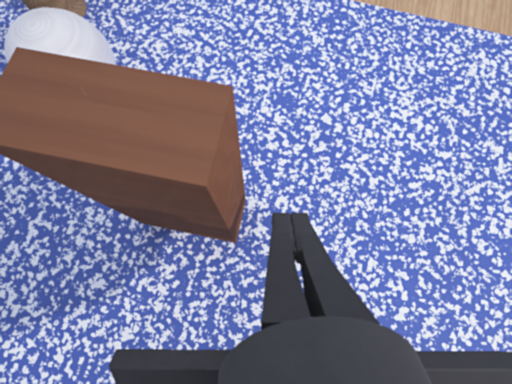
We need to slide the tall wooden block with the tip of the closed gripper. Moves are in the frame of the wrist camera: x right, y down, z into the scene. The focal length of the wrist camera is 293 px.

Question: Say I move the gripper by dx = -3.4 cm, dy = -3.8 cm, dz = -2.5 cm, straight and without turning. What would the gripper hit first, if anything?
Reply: The tall wooden block
